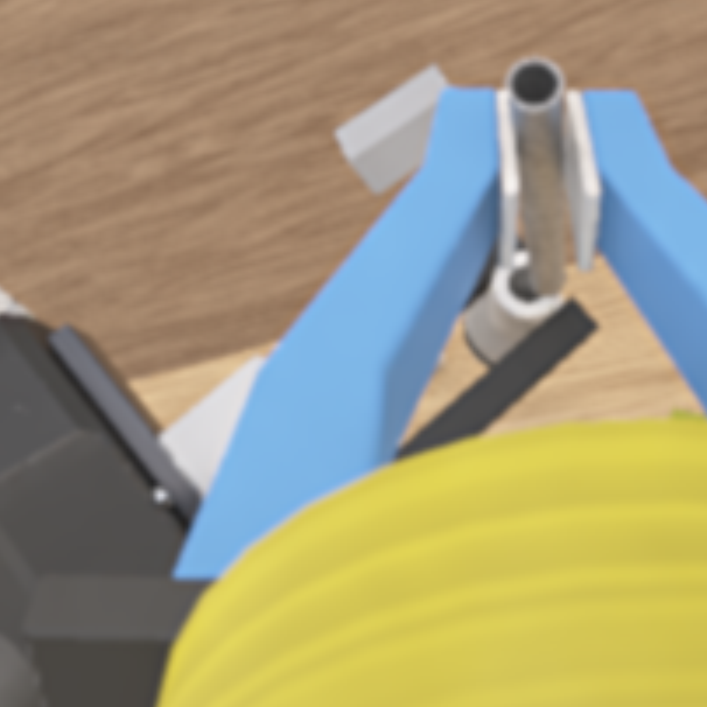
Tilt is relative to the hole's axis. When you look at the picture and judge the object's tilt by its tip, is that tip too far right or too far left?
The tip is too far right.

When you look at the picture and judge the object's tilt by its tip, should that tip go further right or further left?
The tip should go further left.

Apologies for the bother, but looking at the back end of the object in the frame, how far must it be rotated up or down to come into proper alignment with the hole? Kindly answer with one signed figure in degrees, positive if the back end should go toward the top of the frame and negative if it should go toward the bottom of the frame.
-5.7°

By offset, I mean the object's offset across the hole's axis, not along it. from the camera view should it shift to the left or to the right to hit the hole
to the left

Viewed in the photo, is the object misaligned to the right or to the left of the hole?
Right
